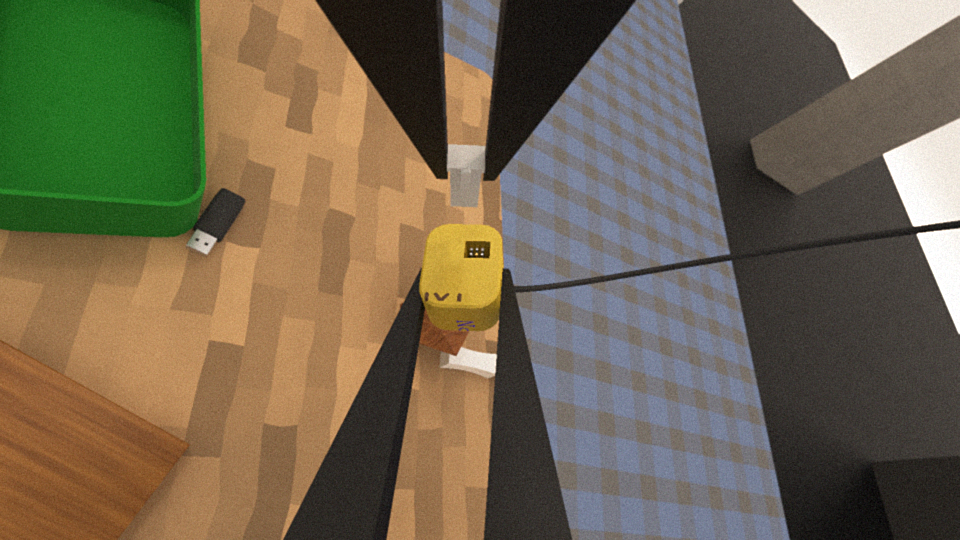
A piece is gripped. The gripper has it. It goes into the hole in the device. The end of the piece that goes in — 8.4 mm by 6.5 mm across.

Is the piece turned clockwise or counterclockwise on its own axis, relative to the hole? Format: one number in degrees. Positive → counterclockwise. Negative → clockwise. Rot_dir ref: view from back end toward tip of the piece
3
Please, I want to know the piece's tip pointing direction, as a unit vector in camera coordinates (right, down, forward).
[-0.05, 0.28, 0.96]
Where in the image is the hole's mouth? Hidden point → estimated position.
(477, 249)
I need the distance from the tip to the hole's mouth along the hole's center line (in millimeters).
27 mm
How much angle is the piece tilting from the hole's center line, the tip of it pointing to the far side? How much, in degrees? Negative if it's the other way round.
15
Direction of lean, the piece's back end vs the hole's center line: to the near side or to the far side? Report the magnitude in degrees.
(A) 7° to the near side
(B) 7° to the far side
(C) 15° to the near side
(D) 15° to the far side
C
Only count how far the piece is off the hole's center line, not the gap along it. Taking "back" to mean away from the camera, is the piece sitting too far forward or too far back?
too far back
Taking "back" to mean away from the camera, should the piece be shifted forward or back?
forward
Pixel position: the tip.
(464, 197)
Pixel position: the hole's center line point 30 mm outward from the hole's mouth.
(470, 196)
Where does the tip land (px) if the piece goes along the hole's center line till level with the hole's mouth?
(471, 244)
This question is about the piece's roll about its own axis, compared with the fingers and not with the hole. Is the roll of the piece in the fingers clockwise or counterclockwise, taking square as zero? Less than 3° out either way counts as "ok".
ok
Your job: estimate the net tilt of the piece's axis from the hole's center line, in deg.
16°
